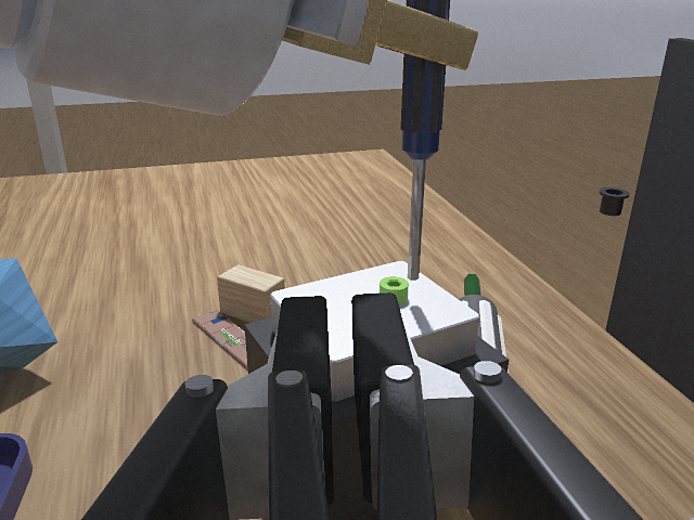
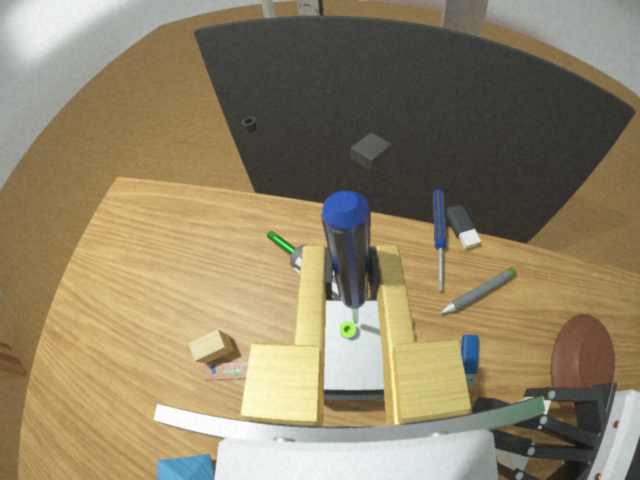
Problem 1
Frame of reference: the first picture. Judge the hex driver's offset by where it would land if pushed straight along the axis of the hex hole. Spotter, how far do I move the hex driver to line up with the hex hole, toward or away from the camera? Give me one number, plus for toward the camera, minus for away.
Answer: -2 mm
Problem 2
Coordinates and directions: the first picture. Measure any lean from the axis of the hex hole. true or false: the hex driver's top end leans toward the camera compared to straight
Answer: false
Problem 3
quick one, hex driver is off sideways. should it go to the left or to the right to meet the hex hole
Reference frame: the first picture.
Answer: to the left
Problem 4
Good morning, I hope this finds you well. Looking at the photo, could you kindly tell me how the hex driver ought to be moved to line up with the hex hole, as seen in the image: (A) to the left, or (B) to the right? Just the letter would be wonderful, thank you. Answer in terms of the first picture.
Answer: A
